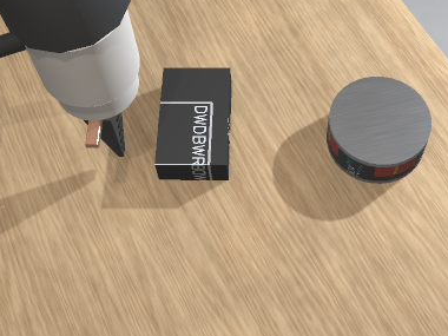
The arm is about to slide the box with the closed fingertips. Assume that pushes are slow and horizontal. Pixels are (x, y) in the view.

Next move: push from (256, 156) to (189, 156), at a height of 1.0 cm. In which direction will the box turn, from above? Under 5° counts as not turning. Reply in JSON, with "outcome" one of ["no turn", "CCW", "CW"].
{"outcome": "CW"}
